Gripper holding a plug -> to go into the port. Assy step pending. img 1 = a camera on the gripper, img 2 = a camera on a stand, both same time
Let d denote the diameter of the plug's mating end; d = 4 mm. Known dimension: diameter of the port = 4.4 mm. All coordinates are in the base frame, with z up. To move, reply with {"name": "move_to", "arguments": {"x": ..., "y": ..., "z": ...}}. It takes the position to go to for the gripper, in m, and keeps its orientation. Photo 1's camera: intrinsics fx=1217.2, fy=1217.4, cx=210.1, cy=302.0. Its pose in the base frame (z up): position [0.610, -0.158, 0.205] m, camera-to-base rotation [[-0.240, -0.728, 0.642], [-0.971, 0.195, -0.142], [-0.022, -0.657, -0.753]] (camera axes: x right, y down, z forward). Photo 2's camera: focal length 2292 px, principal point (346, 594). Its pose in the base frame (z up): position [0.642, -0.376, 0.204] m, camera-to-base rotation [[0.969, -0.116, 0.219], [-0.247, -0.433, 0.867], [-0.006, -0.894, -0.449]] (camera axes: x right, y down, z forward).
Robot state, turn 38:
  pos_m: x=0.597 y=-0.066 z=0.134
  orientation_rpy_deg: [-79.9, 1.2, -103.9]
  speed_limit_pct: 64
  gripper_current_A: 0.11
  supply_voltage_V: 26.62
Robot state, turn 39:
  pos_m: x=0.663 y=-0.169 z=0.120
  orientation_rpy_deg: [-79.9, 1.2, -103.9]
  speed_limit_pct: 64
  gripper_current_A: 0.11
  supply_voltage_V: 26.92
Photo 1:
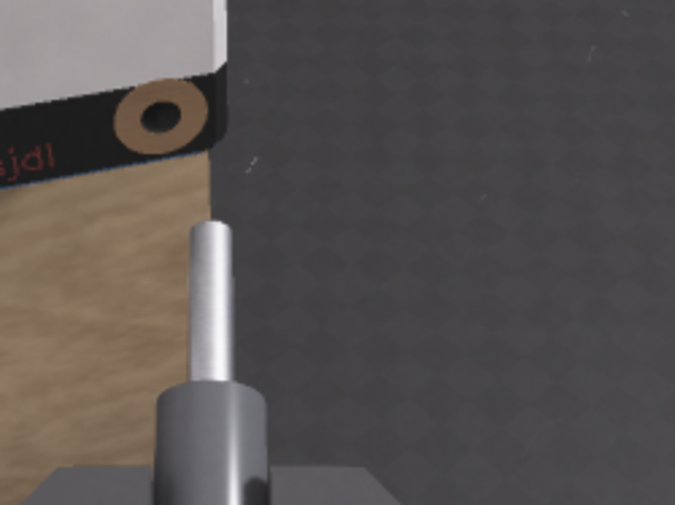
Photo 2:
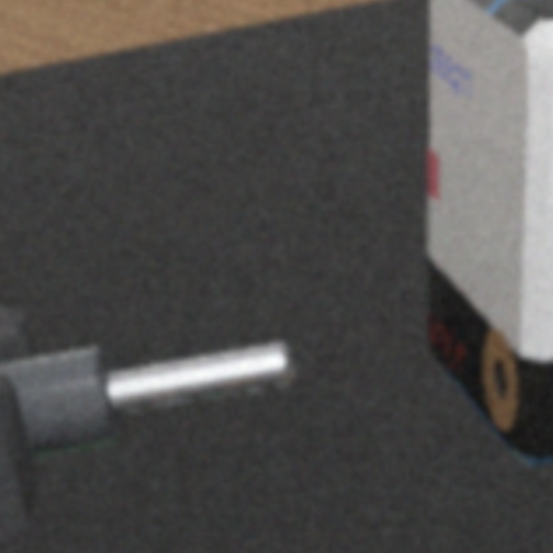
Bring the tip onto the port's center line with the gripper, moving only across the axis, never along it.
{"name": "move_to", "arguments": {"x": 0.663, "y": -0.169, "z": 0.116}}
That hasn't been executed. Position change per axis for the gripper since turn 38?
x=0.066 y=-0.103 z=-0.014
